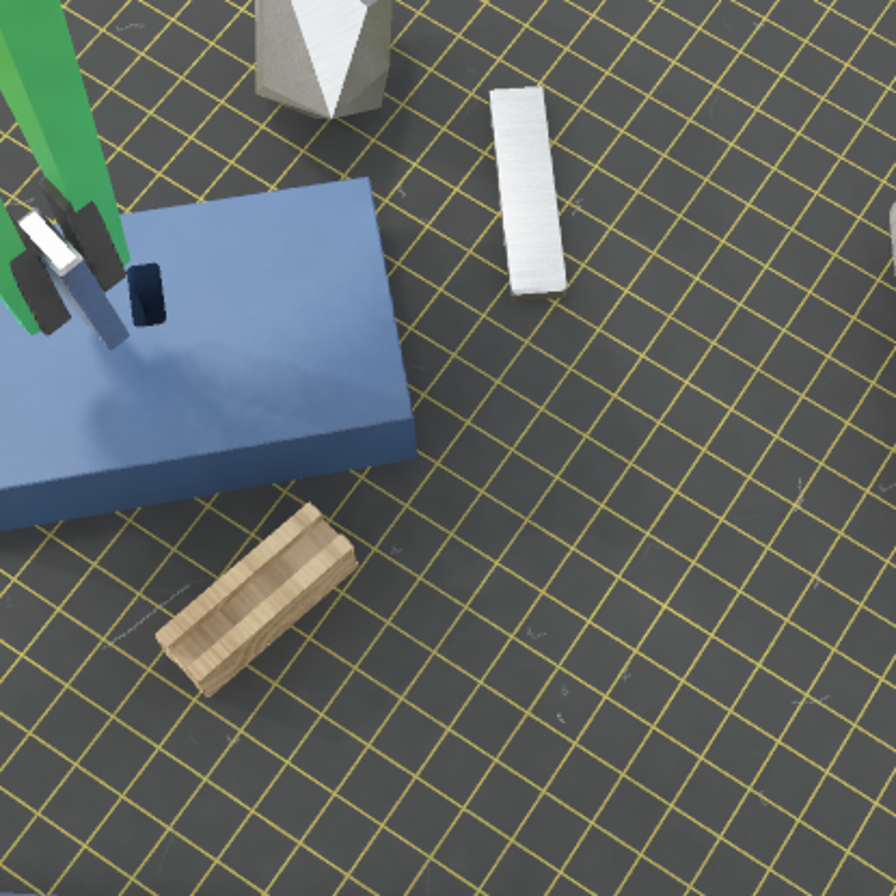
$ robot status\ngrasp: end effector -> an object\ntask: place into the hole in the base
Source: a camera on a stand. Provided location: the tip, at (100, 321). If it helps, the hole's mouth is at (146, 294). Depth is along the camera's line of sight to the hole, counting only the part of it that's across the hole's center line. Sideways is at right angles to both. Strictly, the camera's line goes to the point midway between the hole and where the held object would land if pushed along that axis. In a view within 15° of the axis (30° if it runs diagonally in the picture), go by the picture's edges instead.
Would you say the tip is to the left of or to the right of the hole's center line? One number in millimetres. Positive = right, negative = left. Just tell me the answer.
-9.9
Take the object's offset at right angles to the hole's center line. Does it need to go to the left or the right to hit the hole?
right
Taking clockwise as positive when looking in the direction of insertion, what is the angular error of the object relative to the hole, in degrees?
-32°
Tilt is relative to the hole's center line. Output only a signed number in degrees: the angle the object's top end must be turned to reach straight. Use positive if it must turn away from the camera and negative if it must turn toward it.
10
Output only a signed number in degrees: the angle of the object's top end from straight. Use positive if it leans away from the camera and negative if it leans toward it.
-10
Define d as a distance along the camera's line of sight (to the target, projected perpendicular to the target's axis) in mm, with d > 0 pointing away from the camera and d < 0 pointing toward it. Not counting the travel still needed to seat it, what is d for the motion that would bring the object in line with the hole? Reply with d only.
6.5
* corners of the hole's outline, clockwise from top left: (125, 267), (159, 261), (167, 323), (133, 328)
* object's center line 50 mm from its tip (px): (48, 242)
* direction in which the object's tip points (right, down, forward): [-0.10, 0.23, 0.97]
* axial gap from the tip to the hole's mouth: 8.8 mm
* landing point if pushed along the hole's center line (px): (109, 340)
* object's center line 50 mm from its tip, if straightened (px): (41, 193)
